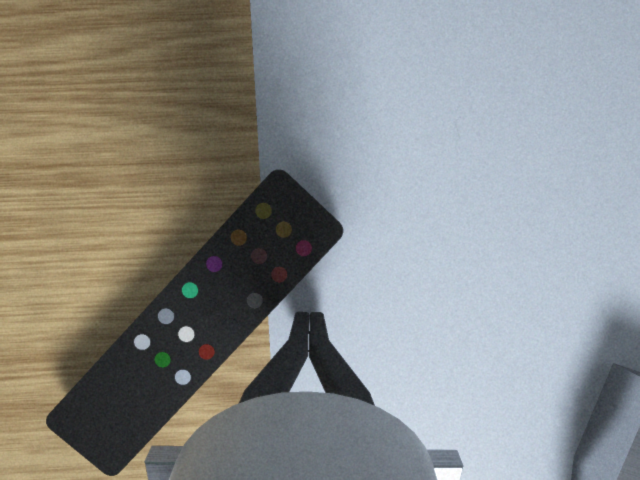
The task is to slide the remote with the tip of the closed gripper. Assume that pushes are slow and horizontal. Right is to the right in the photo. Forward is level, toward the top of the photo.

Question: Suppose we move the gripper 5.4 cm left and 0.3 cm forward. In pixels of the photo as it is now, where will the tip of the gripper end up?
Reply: (196, 317)

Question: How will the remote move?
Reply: It slides, and turns counterclockwise by about 5° (seen from above).
